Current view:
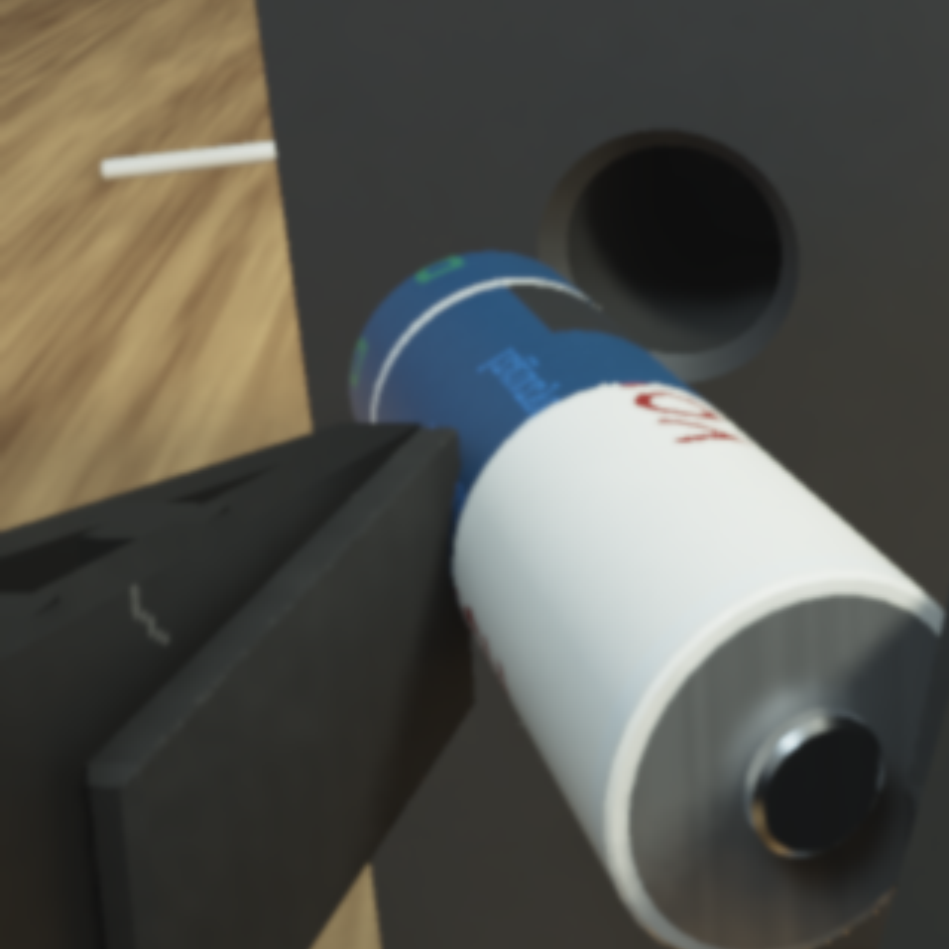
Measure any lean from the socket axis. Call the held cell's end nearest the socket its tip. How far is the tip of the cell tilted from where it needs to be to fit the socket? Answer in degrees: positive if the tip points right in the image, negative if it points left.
-34°
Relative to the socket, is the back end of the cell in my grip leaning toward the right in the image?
Yes
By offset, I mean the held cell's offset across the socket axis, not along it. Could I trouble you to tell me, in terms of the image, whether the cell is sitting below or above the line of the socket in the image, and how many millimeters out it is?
Below, 3 mm
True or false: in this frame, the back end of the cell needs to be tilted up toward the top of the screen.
False
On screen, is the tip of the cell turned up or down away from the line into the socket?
down
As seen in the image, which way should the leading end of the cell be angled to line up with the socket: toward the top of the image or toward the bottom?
top
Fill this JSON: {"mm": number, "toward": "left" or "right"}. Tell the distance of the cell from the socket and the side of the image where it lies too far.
{"mm": 8, "toward": "left"}
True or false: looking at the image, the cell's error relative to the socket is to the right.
False
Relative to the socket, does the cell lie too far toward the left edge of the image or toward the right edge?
It lies too far toward the left edge.
